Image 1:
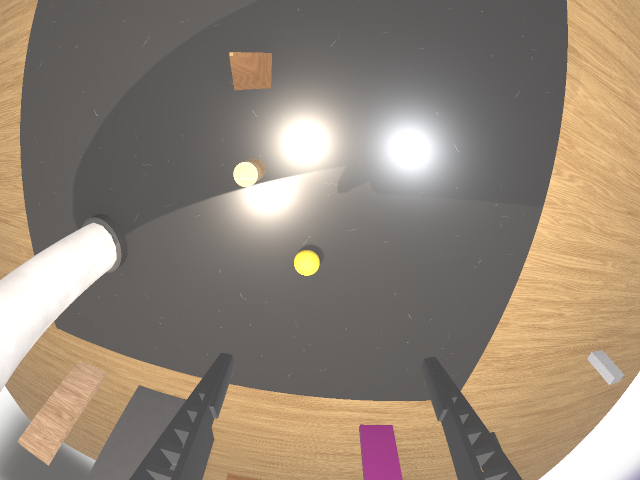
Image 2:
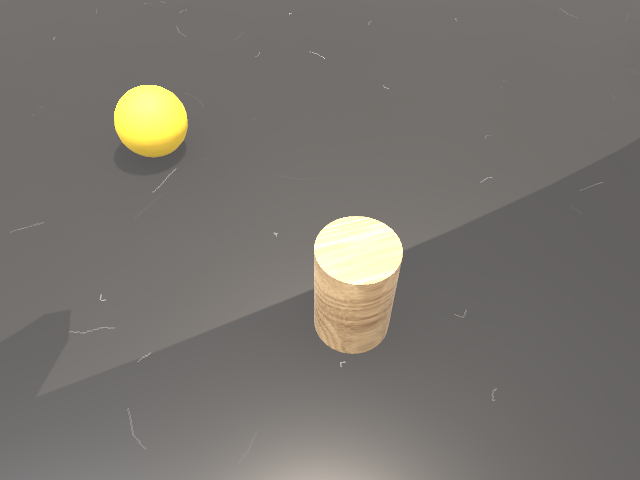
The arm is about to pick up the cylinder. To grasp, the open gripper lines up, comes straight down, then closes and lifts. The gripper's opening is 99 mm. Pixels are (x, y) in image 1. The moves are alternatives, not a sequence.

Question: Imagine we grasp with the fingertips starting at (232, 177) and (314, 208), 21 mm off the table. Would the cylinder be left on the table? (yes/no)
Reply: yes

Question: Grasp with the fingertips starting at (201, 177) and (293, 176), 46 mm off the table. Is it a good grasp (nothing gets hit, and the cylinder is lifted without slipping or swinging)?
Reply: No

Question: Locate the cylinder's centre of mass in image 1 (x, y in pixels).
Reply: (250, 171)
